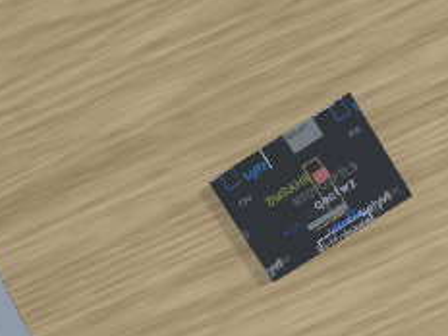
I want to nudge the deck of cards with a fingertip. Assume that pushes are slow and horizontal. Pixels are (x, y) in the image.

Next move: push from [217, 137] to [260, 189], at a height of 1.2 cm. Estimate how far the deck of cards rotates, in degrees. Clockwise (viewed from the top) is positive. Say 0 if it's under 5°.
-24
